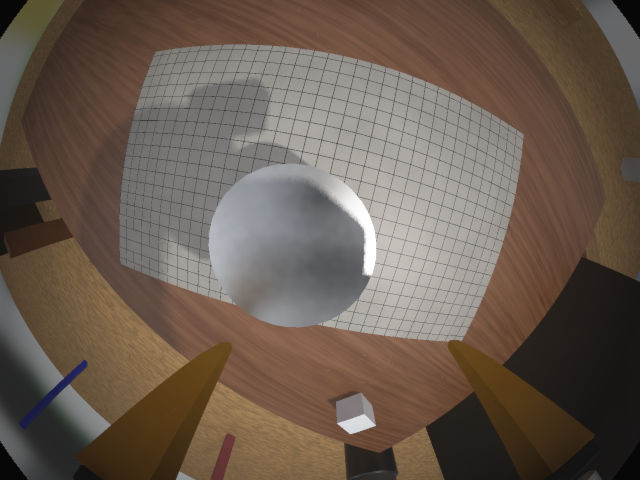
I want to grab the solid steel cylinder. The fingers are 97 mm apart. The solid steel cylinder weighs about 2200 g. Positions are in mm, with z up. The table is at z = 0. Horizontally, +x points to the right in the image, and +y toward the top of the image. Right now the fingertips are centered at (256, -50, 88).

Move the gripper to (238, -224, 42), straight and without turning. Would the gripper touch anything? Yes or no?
No
